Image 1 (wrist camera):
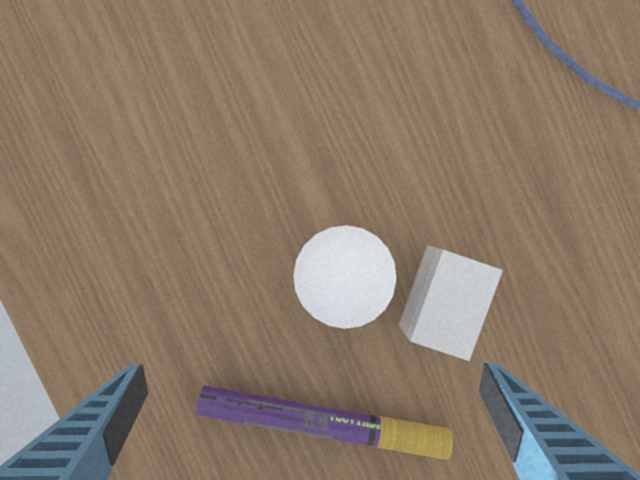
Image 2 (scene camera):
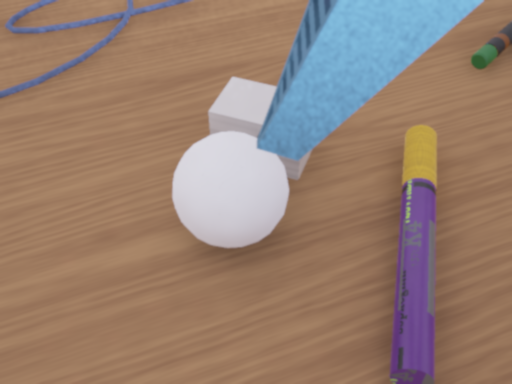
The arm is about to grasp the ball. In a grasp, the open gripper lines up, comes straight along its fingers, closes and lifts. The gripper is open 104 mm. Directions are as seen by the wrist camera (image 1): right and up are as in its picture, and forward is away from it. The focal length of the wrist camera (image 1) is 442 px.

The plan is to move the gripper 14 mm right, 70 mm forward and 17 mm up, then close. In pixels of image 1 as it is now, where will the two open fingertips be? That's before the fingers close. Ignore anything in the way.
[235, 296] and [456, 295]

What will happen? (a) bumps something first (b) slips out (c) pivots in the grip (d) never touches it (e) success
b
